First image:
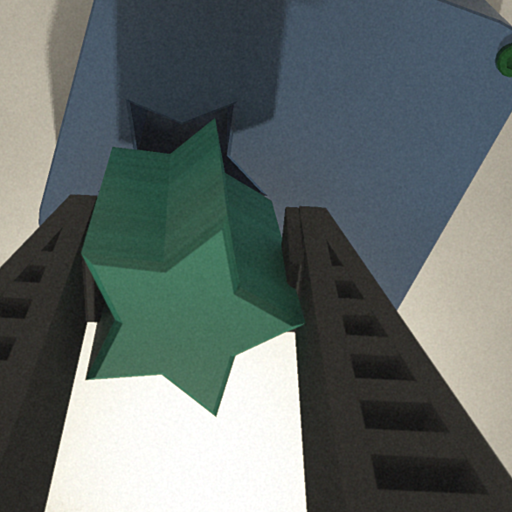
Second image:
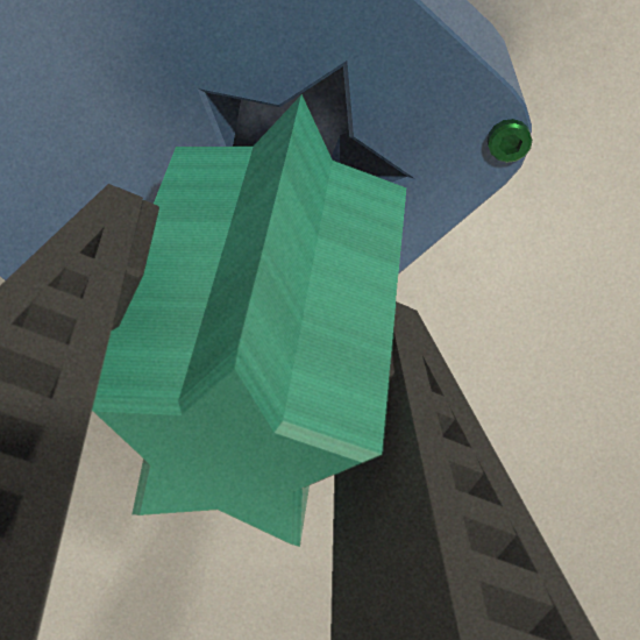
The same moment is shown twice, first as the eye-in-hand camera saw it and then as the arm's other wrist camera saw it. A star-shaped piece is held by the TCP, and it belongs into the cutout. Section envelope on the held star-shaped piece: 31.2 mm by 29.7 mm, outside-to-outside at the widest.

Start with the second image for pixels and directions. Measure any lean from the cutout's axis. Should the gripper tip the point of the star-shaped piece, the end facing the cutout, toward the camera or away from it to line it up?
Away from it
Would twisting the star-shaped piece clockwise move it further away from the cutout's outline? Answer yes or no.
No
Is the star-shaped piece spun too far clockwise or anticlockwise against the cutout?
anticlockwise
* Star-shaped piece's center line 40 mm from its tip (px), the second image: [235, 409]
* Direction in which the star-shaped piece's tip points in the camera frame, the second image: [0.15, -0.65, 0.75]
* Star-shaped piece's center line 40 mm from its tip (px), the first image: [183, 297]
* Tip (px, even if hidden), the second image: [287, 193]
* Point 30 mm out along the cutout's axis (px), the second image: [284, 284]
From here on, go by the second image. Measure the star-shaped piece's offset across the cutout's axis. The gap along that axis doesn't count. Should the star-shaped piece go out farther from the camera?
Yes
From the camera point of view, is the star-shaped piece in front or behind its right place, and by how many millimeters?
In front, 1.1 mm
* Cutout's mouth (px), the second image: [293, 166]
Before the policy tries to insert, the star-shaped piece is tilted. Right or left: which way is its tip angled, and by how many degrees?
Right, 5.3 degrees
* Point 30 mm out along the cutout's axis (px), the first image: [172, 251]
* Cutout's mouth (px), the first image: [182, 168]
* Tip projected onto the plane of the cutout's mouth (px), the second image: [290, 159]
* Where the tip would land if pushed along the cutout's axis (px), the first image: [186, 172]
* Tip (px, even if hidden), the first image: [184, 196]
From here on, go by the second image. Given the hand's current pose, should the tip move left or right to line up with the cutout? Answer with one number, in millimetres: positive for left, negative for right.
-0.6
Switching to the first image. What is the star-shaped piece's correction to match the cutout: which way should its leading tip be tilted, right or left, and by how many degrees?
Right, 1.9 degrees
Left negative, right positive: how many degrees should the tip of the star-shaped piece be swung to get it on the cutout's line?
1.9°
